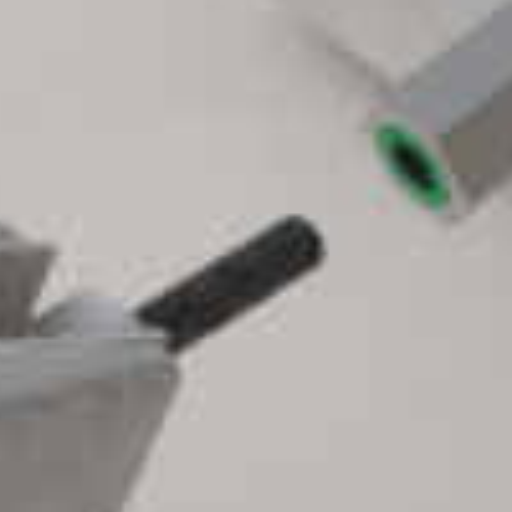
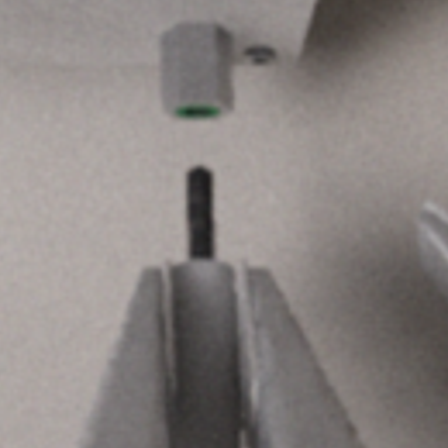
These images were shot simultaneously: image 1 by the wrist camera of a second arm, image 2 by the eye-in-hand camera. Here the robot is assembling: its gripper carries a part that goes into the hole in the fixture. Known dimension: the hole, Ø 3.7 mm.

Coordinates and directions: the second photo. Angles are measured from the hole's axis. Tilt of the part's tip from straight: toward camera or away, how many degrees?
Away, 10°

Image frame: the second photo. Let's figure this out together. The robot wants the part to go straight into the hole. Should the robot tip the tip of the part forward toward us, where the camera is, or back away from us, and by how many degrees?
Forward toward us, 10 degrees.

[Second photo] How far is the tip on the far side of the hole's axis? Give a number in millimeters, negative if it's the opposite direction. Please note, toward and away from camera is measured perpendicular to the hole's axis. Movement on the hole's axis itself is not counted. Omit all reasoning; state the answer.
-0.8

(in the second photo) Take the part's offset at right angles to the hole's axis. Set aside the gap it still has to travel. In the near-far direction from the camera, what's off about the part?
It's too near the camera.

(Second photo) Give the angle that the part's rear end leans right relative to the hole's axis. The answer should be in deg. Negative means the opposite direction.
+1

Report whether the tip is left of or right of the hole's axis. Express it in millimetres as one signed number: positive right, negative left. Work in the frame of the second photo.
+0.1
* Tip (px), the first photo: (310, 237)
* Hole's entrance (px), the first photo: (413, 165)
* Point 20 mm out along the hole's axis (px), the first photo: (156, 367)
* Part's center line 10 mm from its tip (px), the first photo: (176, 319)
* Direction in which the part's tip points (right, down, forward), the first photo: [0.66, -0.45, 0.60]
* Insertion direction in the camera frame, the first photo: [0.67, -0.57, 0.47]
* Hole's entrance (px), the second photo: (197, 111)
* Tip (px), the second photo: (199, 170)
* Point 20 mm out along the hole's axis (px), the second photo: (200, 261)
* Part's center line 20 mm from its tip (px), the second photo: (203, 318)
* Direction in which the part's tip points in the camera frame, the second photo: [0.00, -0.87, 0.49]
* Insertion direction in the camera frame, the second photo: [0.00, -0.95, 0.33]
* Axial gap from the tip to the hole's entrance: 8.2 mm
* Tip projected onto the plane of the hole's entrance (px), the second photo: (198, 109)
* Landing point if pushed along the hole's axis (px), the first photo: (412, 157)

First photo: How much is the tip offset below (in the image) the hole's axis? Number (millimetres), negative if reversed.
-0.4
